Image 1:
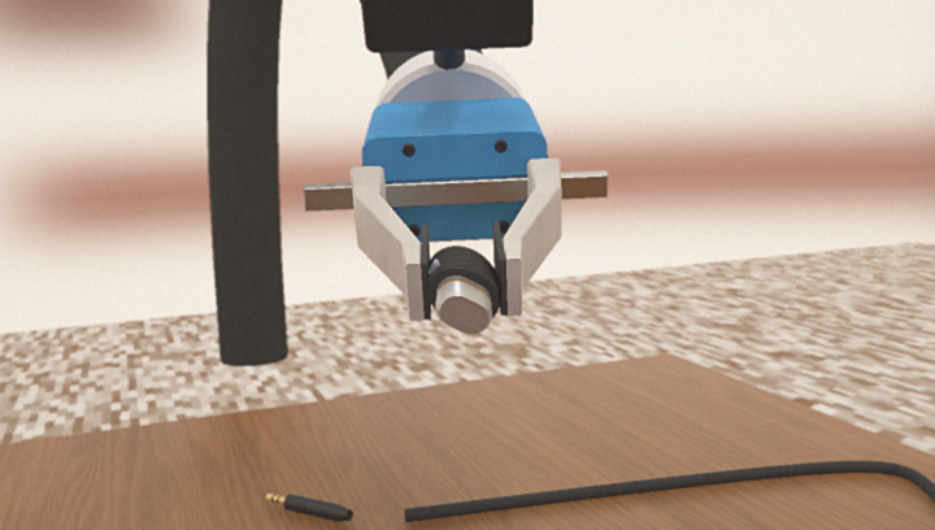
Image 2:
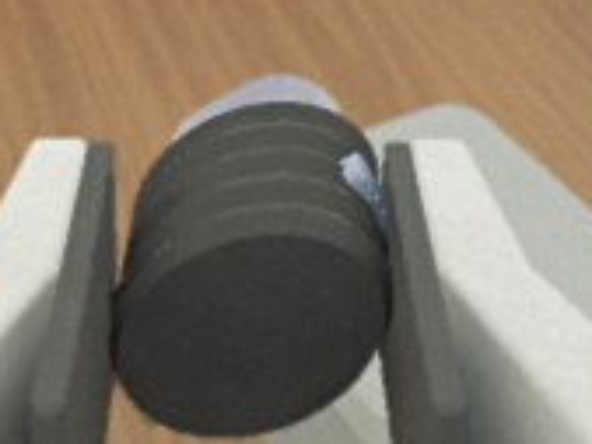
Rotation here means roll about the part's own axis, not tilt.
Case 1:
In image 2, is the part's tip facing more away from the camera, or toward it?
Away

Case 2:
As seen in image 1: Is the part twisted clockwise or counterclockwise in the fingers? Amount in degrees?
31 degrees clockwise

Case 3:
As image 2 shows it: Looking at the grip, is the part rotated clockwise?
No

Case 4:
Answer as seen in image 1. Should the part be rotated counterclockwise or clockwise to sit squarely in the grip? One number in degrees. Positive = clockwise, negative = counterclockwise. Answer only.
-31
